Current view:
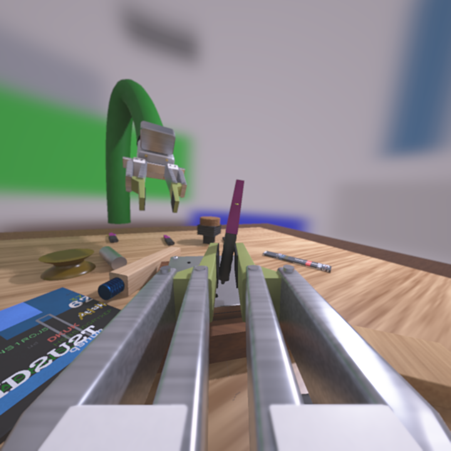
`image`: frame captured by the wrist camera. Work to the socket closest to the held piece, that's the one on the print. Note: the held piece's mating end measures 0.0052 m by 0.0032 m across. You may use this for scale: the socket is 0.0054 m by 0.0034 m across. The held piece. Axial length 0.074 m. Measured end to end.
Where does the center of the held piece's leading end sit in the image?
(222, 283)
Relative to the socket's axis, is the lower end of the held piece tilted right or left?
left
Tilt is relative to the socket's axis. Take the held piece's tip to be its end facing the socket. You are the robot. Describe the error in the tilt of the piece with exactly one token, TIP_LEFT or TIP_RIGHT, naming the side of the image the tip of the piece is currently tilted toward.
TIP_LEFT
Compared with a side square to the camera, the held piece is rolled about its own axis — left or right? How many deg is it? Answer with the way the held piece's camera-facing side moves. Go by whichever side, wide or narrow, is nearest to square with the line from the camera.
Can't tell exactly from this view: probably between 40.0° left and 17.0° right. A closer look or another angle would help.
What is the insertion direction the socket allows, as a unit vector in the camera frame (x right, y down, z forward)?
[-0.06, 0.98, 0.16]
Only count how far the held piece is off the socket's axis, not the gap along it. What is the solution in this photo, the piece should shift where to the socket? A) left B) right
A
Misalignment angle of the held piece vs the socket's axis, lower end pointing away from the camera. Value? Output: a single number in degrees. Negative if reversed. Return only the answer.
-0.8
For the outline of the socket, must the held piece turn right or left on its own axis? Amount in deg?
Hard to tell from this view: somewhere between 27.0° left and 29.0° right. A closer look or another angle would help.
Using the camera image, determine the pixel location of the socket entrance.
(215, 295)
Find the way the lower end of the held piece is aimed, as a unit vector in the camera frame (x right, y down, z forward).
[-0.16, 0.98, 0.15]
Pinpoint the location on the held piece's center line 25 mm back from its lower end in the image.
(228, 250)
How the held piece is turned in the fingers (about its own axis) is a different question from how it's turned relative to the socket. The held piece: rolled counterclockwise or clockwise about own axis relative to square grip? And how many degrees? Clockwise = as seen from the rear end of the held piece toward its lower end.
Can't tell exactly from this view: probably between 36.0° clockwise and 21.0° counterclockwise. I'd look again from closer, or from another side.
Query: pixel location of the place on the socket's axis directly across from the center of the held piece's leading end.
(216, 283)
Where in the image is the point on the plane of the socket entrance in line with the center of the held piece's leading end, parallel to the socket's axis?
(221, 295)
